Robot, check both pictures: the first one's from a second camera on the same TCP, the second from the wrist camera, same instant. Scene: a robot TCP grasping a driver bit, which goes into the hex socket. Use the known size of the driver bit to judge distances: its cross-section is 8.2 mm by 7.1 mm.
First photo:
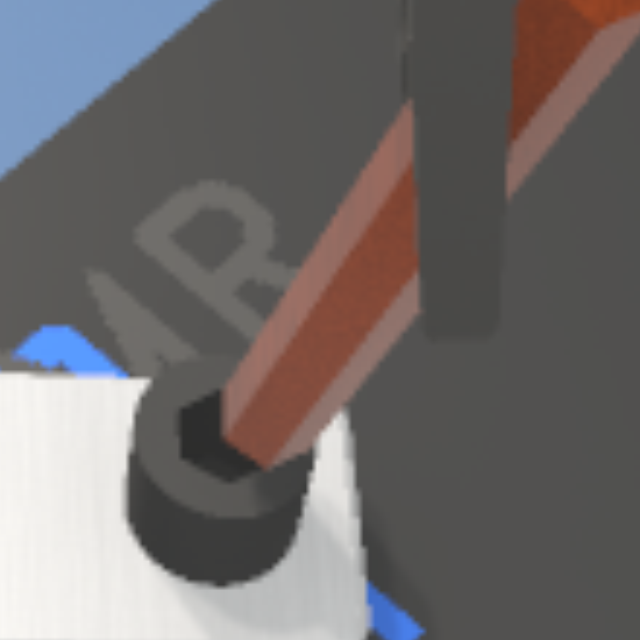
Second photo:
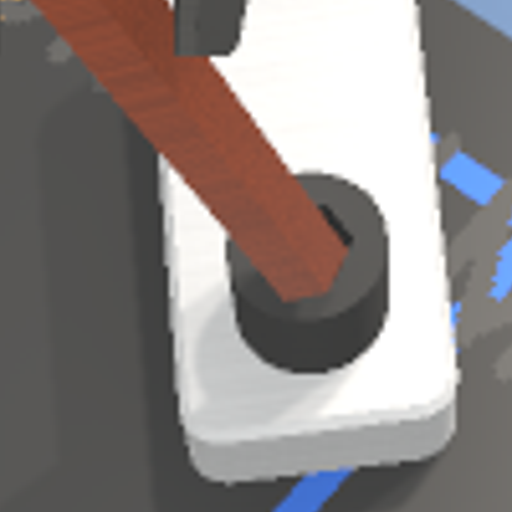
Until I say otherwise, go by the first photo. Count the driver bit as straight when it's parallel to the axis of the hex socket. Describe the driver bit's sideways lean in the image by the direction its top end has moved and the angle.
Right, 9°

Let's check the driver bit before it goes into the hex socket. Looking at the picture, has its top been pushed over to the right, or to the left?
Right

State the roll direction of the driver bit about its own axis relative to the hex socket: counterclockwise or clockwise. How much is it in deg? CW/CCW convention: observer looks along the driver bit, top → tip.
3° clockwise

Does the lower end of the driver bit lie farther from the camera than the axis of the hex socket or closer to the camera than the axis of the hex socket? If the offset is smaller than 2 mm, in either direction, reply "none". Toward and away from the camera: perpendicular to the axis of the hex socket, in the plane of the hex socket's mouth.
none

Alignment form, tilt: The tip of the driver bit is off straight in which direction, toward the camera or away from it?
The tip is off straight by 13° away from the camera.

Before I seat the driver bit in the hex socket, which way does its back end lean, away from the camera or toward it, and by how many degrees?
Toward the camera, by 13 degrees.

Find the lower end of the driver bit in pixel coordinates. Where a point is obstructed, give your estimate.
x=265, y=421

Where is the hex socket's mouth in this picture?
x=225, y=435

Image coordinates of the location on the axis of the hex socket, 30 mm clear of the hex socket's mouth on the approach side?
x=271, y=190

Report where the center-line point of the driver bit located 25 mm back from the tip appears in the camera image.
x=349, y=304

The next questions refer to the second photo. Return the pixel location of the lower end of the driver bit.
x=305, y=261

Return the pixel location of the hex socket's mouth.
x=306, y=245

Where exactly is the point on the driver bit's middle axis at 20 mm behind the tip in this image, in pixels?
x=236, y=172

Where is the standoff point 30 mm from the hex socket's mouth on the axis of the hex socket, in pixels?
x=288, y=48

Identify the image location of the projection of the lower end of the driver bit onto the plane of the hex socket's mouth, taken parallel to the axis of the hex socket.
x=307, y=275

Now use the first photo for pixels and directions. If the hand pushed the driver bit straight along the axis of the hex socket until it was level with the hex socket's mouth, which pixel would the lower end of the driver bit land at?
x=262, y=439

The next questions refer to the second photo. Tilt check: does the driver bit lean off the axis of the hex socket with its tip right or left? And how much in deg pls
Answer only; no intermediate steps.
14° right
